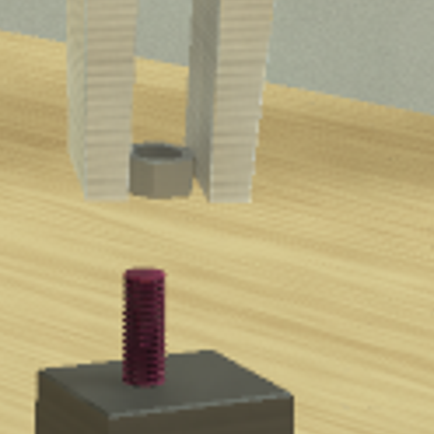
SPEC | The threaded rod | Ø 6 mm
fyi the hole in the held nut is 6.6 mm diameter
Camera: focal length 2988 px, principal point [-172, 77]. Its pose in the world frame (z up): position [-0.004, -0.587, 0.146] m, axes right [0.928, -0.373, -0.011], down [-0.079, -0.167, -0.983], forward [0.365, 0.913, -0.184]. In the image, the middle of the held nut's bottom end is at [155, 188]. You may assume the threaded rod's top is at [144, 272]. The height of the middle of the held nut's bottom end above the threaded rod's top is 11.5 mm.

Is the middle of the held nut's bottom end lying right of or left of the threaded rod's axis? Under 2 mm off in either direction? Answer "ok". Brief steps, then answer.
Lower end at [155, 188], threaded rod at [144, 272]
Gap along the axis ≈ 11.5 mm
Pushed straight on, it lands at [155, 272]
Its miss has a component of 10.4 px right
Scale that way ≈ 7.45 px/mm
Offset = 10.4 / 7.45 = 1.4 mm
=> ok
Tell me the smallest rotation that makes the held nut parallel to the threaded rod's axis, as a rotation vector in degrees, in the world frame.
[-5, 0, 0]
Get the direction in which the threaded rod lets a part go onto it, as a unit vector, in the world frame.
[0.00, 0.00, -1.00]
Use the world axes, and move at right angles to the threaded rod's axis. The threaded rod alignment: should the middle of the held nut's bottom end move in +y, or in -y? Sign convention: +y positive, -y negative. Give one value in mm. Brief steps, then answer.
Move right ≈ -1.4 mm, along [0.88, -0.47, 0.00]
Move away from the camera ≈ -0.4 mm, along [0.47, 0.88, 0.00]
y: -1.4 × -0.47 + -0.4 × 0.88 = 0.3 mm
=> 0.3
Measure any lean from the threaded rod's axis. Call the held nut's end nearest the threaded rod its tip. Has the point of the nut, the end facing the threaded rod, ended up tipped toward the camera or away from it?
Away from it
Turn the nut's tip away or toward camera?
toward
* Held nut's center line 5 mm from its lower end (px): [157, 153]
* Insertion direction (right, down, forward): [0.01, 0.98, 0.18]
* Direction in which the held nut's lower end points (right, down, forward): [-0.02, 0.96, 0.26]
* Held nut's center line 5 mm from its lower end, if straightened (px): [156, 152]
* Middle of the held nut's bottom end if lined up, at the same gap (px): [145, 189]
